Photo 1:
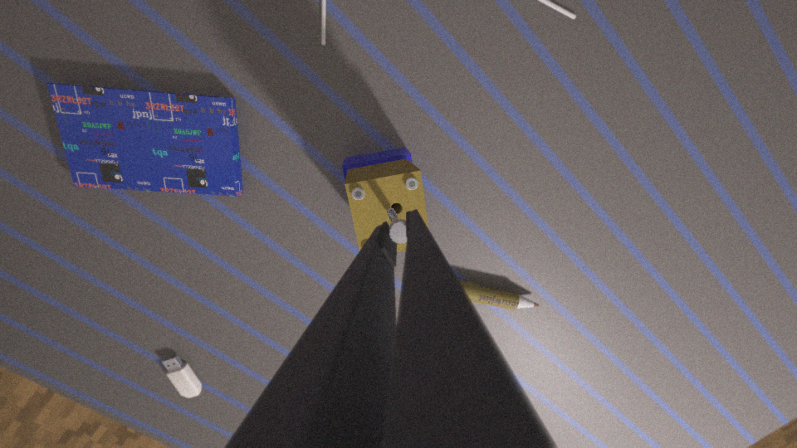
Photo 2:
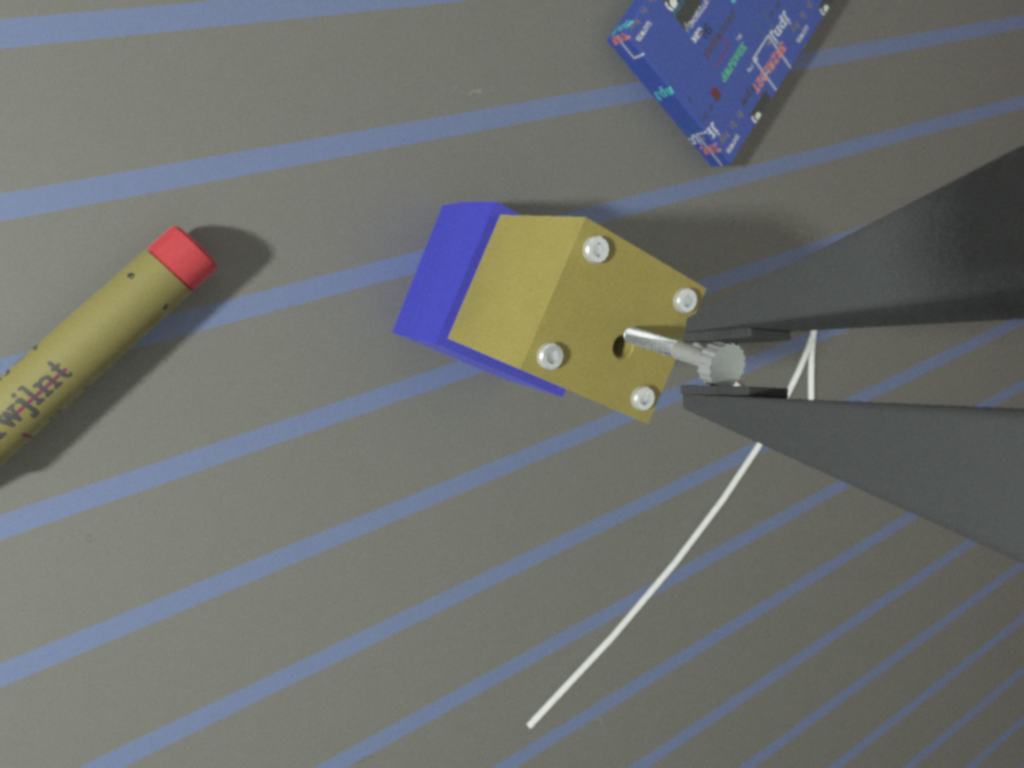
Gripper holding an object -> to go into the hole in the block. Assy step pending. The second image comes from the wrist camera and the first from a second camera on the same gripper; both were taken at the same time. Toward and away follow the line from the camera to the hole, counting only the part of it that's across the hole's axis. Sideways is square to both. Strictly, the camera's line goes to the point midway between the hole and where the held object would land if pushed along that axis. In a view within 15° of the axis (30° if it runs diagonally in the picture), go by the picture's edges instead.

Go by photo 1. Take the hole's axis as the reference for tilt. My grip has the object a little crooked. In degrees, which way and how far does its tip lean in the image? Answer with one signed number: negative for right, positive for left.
2°
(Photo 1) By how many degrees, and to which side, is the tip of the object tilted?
2° to the left
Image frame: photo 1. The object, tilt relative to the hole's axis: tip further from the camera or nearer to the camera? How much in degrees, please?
further, 1 degree
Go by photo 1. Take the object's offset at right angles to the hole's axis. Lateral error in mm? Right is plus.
-3 mm
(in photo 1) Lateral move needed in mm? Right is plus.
3 mm
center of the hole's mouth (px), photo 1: (396, 208)
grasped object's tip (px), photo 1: (390, 211)
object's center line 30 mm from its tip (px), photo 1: (399, 230)
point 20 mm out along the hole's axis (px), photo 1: (401, 220)
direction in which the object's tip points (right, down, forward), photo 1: [-0.15, -0.29, 0.94]
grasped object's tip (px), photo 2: (630, 334)
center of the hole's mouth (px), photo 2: (623, 346)
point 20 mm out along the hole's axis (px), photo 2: (676, 362)
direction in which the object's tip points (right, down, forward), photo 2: [-0.45, -0.25, 0.86]
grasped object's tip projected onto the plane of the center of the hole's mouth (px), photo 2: (626, 333)
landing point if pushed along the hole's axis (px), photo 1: (390, 210)
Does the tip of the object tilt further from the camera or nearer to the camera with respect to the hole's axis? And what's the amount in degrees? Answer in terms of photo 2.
nearer, 1 degree
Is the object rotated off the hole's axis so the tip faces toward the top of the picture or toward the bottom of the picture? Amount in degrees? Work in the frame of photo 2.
up, 2 degrees
